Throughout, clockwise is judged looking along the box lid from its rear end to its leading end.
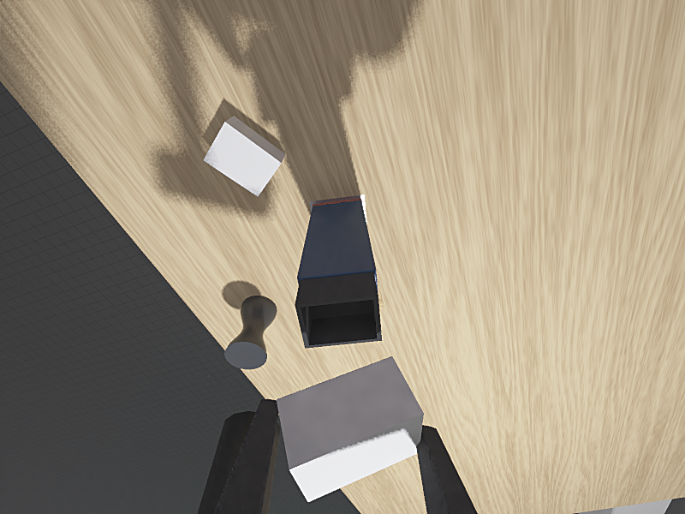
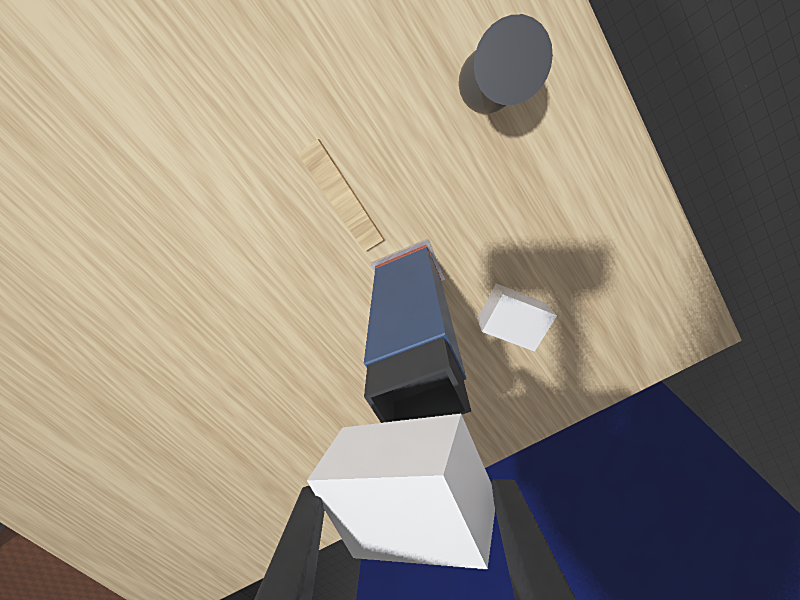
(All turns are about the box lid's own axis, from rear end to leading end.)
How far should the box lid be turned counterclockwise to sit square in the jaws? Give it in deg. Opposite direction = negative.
-22
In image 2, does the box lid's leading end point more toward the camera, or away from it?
away
